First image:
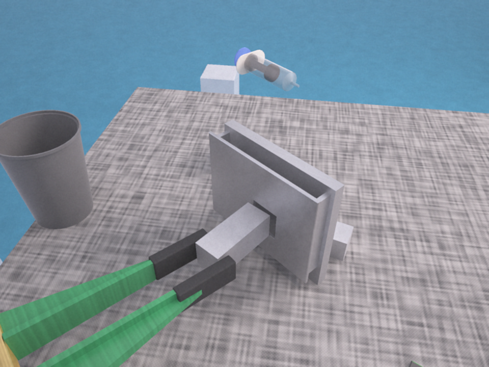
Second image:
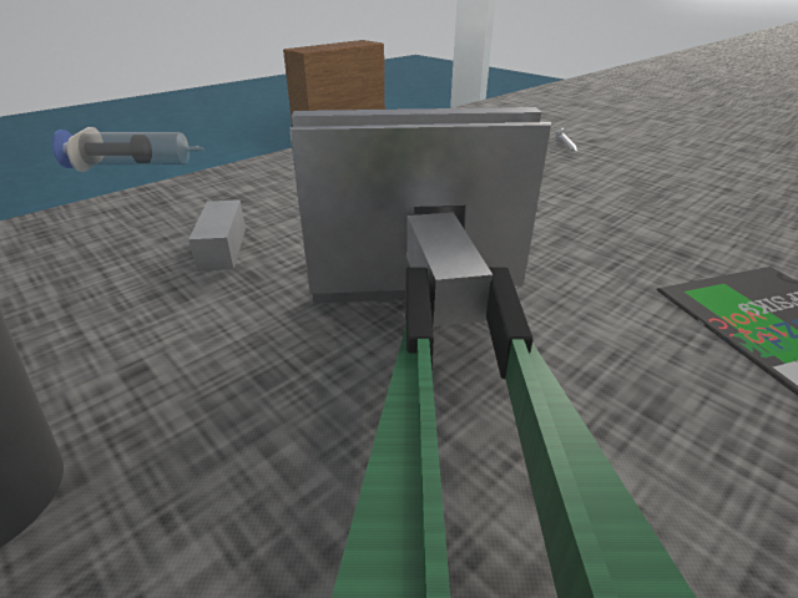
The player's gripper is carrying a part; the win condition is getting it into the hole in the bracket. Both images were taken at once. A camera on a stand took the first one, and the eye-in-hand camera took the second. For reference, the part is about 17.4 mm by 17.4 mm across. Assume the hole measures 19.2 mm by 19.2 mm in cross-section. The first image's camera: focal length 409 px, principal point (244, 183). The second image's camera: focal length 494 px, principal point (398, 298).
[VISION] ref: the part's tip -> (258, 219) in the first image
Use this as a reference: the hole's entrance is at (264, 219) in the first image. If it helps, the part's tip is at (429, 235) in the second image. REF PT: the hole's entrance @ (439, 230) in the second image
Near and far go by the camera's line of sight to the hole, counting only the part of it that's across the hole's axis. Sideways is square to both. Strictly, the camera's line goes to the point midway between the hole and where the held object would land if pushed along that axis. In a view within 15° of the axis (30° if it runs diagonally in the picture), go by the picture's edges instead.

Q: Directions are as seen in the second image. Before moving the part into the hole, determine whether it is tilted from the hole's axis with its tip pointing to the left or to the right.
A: left
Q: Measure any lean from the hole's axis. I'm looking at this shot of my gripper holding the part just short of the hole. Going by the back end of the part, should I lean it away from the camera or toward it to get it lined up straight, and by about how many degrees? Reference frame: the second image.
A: Toward the camera, 2°
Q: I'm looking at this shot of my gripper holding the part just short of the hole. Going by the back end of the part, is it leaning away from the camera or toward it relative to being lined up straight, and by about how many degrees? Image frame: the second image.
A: Away from the camera, 2°
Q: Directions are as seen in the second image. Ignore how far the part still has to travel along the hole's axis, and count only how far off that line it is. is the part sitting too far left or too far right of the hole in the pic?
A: too far left
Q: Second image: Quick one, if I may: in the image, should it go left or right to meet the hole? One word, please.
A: right
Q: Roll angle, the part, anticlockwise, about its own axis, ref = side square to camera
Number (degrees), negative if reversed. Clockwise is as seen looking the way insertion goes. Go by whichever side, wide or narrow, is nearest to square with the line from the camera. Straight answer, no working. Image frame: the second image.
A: -25
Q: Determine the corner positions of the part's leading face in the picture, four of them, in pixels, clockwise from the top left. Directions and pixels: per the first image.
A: (248, 202), (270, 215), (268, 235), (247, 222)
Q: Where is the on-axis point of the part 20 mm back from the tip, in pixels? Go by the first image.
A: (236, 236)
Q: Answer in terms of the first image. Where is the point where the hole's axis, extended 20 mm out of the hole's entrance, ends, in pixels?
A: (239, 235)
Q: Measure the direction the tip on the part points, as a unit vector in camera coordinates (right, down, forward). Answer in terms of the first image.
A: [0.66, -0.48, 0.57]
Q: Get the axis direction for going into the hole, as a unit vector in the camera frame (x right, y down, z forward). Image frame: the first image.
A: [0.74, -0.43, 0.52]
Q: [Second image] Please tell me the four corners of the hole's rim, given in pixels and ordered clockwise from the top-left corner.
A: (414, 207), (466, 205), (462, 251), (413, 253)
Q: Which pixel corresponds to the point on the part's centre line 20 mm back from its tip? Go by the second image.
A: (442, 261)
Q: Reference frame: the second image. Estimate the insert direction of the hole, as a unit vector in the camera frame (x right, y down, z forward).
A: [-0.07, -0.57, 0.82]
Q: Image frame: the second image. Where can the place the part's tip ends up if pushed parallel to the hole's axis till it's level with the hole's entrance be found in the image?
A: (429, 233)
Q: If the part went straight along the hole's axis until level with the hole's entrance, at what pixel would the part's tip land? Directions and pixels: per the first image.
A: (259, 218)
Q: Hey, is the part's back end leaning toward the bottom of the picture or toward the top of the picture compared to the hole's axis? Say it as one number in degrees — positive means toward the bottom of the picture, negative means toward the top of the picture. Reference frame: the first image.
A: 5
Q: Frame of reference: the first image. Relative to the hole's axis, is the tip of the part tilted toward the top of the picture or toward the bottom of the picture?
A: up
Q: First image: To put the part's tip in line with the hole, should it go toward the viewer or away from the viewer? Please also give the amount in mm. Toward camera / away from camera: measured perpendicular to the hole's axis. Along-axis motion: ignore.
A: 3.3 mm toward
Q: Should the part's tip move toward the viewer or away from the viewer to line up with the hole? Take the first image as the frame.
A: toward
